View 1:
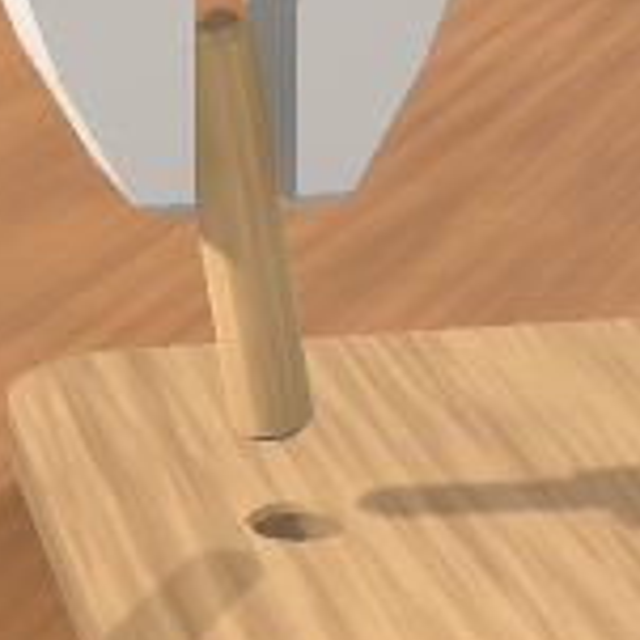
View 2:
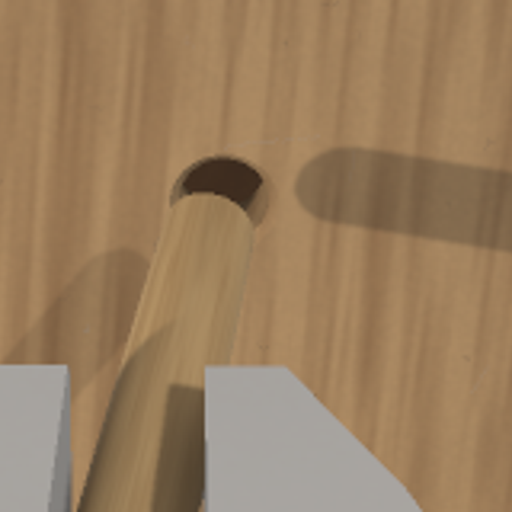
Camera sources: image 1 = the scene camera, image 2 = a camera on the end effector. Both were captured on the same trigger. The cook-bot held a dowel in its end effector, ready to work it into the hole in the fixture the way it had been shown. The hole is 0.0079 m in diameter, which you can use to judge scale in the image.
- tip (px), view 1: (274, 427)
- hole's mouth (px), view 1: (298, 521)
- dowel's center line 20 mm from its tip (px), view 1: (241, 225)
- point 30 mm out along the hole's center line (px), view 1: (297, 200)
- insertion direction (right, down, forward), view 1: [-0.05, 0.90, 0.43]
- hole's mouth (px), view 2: (224, 204)
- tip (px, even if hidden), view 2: (210, 224)
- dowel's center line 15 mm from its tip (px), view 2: (177, 356)
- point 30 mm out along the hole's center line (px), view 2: (234, 451)
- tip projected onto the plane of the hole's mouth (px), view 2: (209, 172)
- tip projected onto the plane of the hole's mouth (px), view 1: (275, 510)
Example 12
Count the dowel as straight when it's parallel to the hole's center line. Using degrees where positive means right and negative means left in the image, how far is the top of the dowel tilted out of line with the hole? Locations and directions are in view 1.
-8°
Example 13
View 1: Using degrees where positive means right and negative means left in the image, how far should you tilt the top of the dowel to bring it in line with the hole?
8°
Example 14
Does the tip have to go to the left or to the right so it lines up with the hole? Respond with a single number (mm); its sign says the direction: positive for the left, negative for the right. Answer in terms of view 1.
-2.1
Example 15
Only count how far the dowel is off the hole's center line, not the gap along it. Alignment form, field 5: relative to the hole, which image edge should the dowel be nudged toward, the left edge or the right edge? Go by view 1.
Right edge
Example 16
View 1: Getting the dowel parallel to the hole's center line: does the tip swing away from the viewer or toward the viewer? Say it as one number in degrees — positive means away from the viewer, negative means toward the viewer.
-7
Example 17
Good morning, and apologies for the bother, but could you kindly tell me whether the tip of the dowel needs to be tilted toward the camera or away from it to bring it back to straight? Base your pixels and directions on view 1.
Toward
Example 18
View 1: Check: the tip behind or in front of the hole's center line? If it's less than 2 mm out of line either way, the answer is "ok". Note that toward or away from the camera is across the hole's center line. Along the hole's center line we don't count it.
behind
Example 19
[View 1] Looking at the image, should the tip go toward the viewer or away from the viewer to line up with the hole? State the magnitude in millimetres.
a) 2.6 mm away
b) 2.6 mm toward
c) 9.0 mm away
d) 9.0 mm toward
b
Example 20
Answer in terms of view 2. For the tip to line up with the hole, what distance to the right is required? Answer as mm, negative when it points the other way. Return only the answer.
1.2
